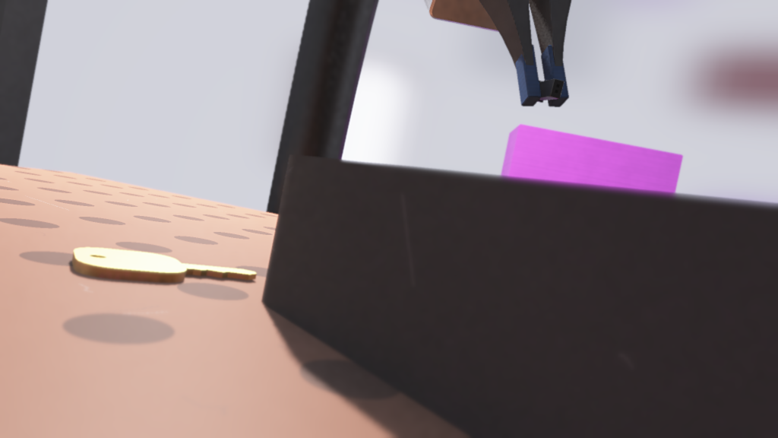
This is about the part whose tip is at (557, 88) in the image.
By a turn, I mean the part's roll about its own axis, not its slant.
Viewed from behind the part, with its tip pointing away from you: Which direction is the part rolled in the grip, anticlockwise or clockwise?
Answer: Anticlockwise

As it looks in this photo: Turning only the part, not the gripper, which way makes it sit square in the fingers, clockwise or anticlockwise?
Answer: Anticlockwise

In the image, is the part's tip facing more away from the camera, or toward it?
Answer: Toward

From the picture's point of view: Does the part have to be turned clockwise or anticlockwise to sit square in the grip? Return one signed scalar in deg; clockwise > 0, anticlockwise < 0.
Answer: -11.7
